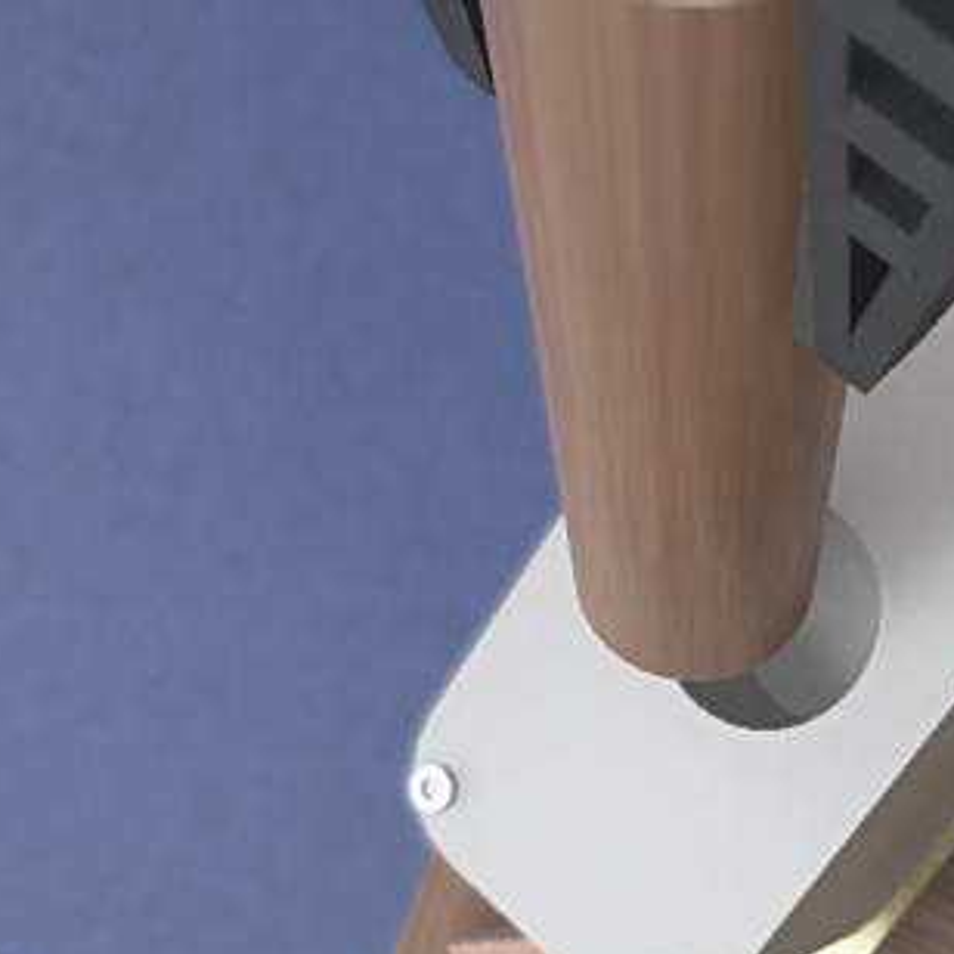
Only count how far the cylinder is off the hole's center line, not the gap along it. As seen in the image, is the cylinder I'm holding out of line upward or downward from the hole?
upward
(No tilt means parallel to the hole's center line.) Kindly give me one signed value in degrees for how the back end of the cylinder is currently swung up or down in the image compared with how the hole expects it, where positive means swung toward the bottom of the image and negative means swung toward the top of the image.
-26°
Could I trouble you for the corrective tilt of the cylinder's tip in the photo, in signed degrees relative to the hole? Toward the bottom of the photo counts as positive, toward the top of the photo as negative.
-26°
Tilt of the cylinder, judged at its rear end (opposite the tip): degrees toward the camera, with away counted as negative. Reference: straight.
20°
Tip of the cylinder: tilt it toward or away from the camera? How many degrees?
Toward, 20°
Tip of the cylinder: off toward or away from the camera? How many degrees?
Away, 20°
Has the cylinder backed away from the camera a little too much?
Yes
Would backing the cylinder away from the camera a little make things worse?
Yes
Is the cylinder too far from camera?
Yes
